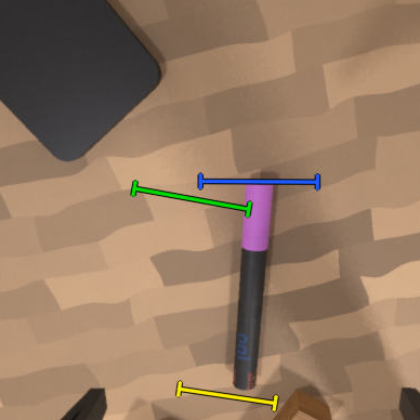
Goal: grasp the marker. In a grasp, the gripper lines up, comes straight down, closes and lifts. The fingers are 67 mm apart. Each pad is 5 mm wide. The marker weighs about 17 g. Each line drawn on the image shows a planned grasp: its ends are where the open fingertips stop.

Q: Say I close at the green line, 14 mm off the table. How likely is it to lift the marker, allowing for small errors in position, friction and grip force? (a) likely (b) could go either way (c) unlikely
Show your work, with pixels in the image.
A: Open fingertips: (134, 188) and (248, 209)
Way in: a finger hits the marker at (254, 206).
Answer: c
